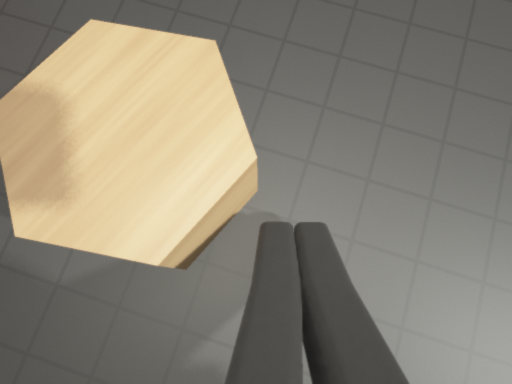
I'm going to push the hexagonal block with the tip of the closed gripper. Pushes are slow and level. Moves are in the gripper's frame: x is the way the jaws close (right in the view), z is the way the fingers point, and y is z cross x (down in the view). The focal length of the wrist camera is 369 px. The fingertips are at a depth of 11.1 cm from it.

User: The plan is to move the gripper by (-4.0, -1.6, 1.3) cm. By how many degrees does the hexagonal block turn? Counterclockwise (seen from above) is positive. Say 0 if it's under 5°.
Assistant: 0

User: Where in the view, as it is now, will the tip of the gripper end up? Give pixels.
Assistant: (166, 178)

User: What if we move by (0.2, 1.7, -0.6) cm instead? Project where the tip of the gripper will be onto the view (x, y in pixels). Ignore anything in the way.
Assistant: (298, 306)

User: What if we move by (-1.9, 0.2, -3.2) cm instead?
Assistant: (219, 333)
